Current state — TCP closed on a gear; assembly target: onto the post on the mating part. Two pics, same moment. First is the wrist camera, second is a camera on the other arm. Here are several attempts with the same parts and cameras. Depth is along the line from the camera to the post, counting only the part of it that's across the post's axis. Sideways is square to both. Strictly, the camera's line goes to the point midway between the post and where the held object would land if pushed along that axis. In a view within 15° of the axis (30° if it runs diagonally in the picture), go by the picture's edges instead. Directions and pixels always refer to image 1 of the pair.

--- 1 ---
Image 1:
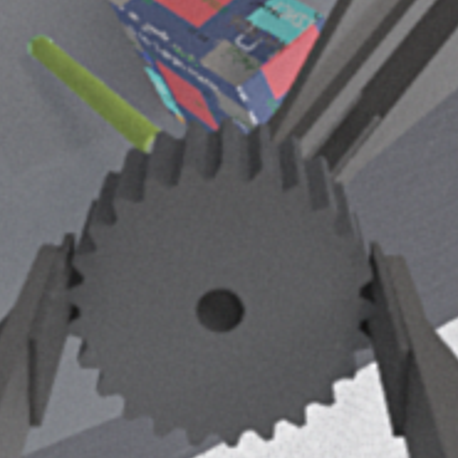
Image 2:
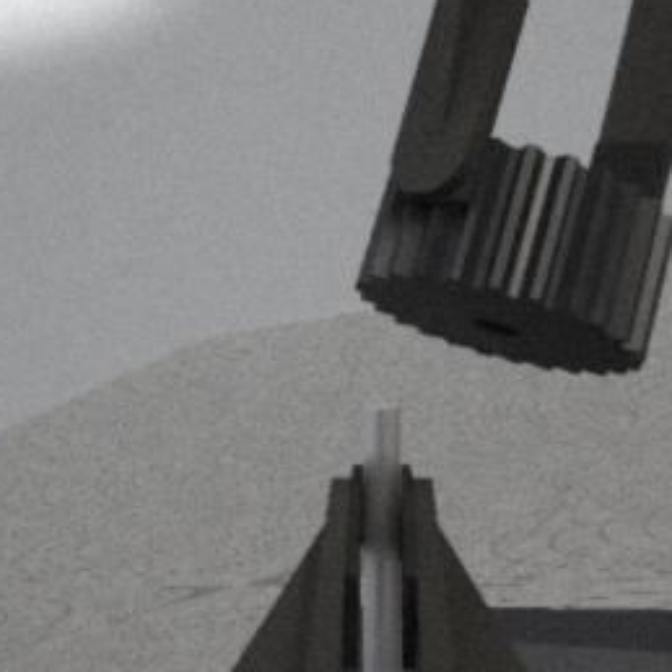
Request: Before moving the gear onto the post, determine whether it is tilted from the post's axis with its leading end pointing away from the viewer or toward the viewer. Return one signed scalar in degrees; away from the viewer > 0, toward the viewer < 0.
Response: 18.7
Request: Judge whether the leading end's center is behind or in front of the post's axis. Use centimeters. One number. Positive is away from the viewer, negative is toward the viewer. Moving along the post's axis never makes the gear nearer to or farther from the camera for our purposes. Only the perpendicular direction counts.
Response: -1.66

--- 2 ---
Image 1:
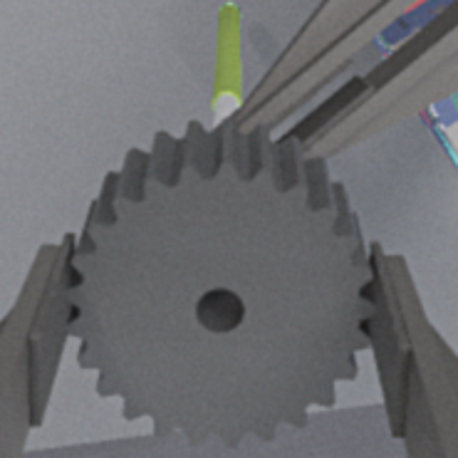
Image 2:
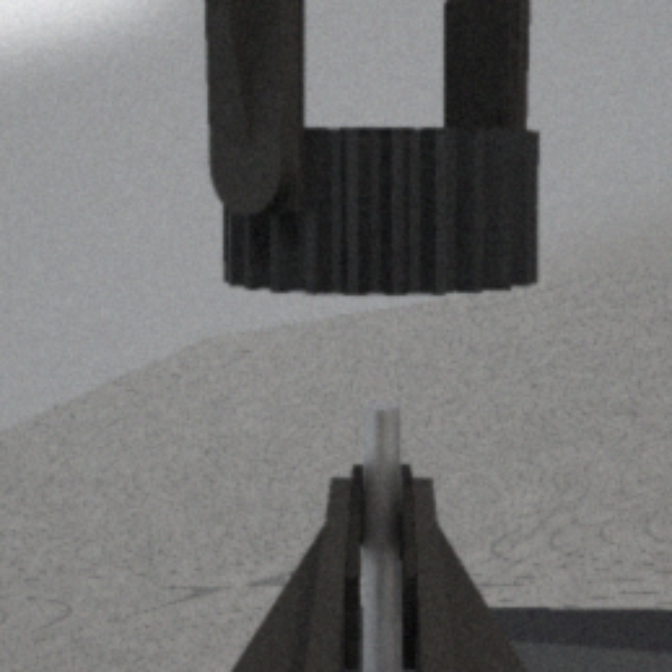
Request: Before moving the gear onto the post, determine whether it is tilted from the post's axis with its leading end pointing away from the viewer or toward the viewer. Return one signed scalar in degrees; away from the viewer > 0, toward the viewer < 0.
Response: 0.0
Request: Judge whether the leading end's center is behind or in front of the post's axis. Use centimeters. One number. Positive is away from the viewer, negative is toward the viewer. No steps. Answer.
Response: 0.00

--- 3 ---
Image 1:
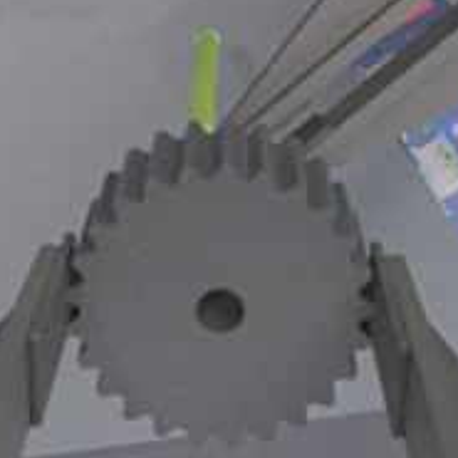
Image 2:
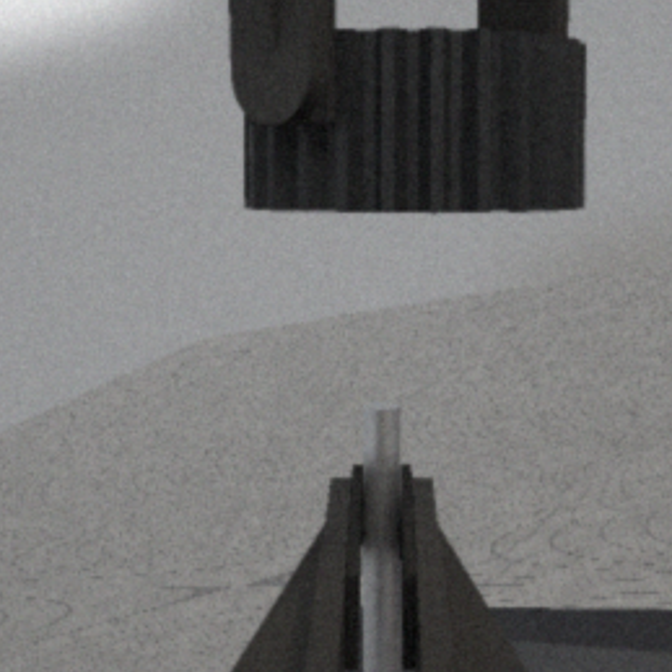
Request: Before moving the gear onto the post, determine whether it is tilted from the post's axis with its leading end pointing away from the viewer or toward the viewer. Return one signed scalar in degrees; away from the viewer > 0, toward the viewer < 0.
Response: 0.0
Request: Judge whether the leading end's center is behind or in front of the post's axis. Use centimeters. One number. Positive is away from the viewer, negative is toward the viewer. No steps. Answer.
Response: -1.08
